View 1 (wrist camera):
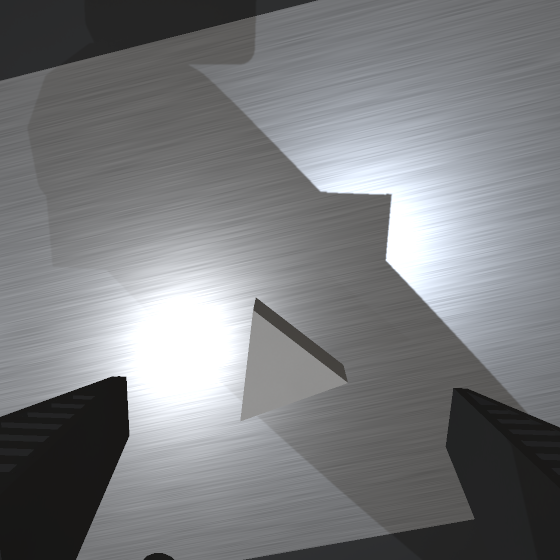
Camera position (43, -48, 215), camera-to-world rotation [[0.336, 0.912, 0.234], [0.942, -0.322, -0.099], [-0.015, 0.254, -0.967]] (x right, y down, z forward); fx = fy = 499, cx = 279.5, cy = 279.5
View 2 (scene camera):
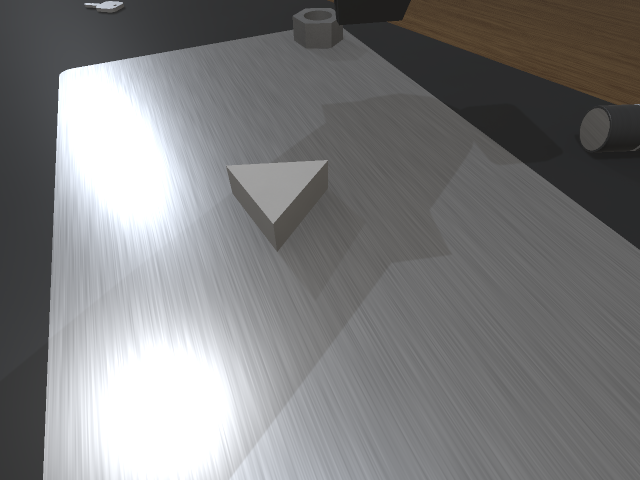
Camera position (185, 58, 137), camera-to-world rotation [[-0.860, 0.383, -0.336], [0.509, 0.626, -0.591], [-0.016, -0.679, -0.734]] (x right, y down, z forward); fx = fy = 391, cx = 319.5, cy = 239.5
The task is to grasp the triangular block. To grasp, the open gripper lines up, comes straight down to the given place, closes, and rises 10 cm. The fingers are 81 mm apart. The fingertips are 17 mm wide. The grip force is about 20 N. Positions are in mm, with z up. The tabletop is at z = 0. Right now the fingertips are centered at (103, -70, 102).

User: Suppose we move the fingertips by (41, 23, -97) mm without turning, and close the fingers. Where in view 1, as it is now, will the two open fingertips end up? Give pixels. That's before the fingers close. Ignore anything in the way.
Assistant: (277, 361) and (455, 367)

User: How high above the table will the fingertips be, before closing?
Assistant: 4 mm

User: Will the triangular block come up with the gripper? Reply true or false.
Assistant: false
